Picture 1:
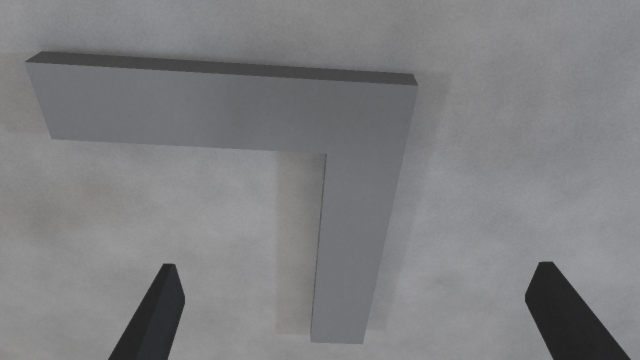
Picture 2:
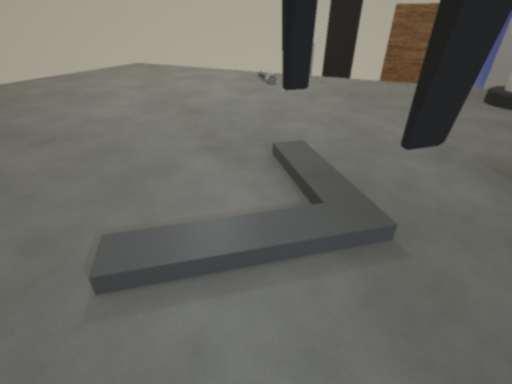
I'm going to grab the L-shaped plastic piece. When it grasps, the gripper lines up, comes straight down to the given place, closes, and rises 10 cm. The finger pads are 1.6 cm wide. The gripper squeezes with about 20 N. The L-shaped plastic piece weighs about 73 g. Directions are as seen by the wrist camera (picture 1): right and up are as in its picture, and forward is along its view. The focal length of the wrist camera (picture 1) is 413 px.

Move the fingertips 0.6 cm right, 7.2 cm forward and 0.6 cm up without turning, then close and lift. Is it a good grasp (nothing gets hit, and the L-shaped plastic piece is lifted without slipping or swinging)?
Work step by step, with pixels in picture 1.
Open fingertips: (247, 227) and (462, 226)
Their height above the table: 0.7 cm
Way in: clear.
The fingers overlap it by 0.4 cm from their tips.
Width at the pads: 2.9 cm
Once gripped, the pads press on it head-on.
Weight: about 73 g
Center of mass: (295, 190), 3.3 cm horizontally from the middle of where it's gripped
The pads can hold that.
Answer: Yes.
